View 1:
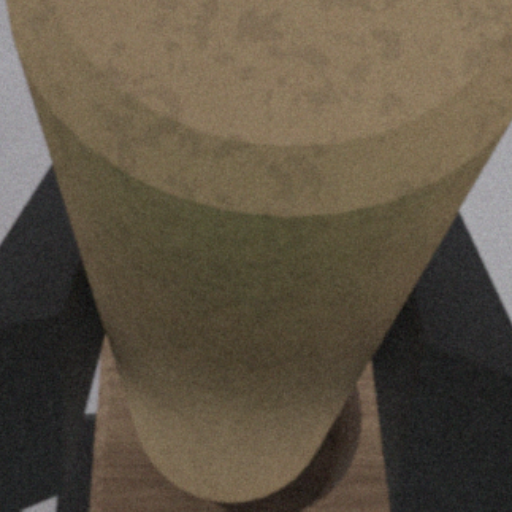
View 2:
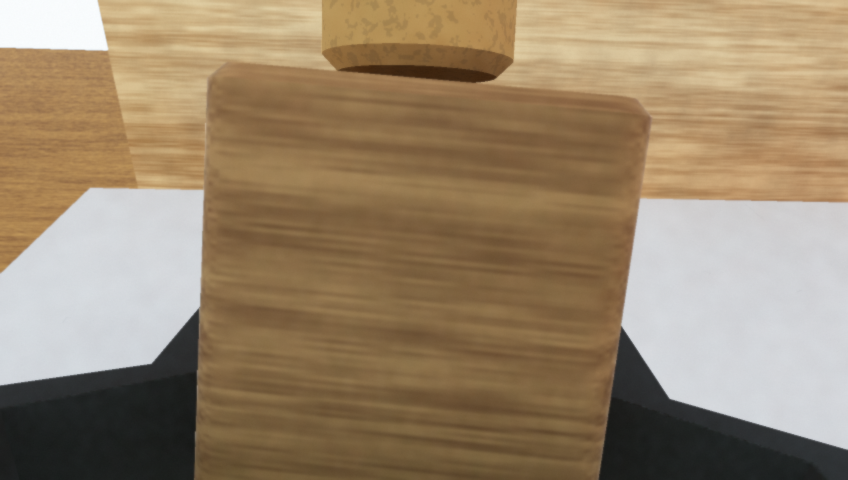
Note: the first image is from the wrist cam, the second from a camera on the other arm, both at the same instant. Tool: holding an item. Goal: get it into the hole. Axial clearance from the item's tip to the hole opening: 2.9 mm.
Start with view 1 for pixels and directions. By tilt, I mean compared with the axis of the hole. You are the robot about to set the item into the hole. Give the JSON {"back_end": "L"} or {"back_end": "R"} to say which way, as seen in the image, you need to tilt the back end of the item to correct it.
{"back_end": "R"}
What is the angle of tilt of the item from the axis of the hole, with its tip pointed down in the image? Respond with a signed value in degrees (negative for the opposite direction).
0
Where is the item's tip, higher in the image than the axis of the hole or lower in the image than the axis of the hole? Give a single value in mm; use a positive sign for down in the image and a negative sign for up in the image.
-0.4
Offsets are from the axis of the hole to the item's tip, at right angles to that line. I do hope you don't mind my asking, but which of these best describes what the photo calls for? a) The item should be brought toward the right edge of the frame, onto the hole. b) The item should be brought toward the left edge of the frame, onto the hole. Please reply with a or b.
a
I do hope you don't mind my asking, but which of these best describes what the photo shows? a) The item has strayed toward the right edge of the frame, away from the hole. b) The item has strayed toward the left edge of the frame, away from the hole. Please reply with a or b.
b
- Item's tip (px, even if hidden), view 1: (230, 401)
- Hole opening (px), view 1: (263, 410)
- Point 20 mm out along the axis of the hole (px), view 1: (283, 372)
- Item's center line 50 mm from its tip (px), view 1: (246, 262)
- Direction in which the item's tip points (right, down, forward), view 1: [-0.04, 0.47, 0.88]
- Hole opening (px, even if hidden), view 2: (449, 101)
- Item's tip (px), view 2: (417, 75)
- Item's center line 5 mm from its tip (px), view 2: (418, 34)
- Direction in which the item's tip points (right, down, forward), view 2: [-0.04, 0.99, 0.15]
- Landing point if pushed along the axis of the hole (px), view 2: (415, 98)
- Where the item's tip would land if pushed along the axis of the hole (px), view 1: (228, 406)
